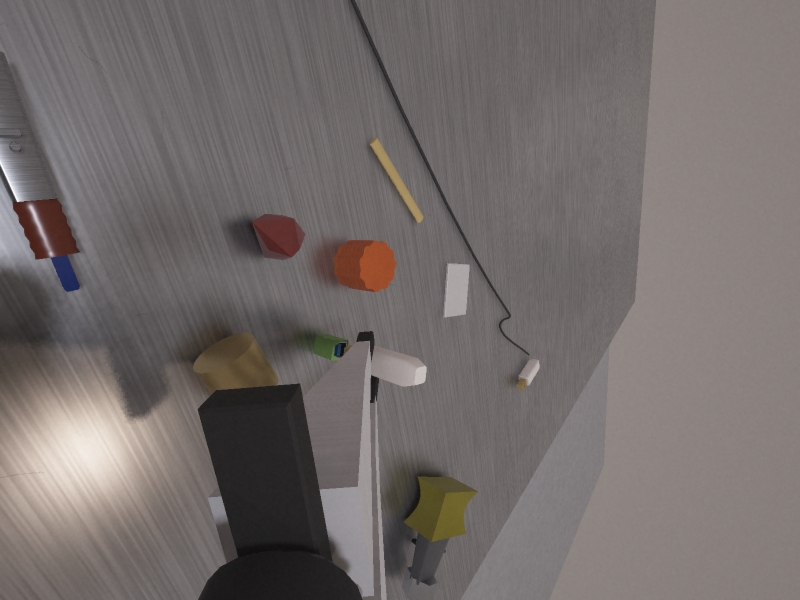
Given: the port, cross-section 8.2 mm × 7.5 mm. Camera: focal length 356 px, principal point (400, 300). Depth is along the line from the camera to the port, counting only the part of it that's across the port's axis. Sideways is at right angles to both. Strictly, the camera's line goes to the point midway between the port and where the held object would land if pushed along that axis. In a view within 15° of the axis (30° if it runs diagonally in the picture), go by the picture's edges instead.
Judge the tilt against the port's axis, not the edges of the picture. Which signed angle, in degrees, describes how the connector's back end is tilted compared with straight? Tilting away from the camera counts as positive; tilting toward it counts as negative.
+2°
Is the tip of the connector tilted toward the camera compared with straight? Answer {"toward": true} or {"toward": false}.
{"toward": true}
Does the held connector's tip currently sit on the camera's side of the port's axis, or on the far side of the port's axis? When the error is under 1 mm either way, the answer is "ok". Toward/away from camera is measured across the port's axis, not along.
Far side
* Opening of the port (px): (340, 350)
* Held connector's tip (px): (348, 352)
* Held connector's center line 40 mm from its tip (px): (404, 370)
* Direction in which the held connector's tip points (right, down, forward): [-0.77, -0.13, 0.63]
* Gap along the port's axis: 0.0050 m
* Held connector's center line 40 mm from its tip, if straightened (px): (402, 370)
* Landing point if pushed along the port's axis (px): (342, 350)
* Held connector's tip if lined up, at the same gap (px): (345, 352)
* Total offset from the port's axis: 0.0019 m
